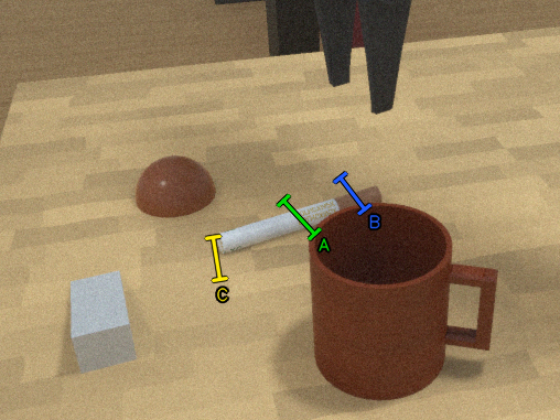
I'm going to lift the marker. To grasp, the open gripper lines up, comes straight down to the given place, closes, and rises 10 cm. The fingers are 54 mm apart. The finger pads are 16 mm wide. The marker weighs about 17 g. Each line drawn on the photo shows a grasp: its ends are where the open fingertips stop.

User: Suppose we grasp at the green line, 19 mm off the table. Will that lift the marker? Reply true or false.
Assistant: false
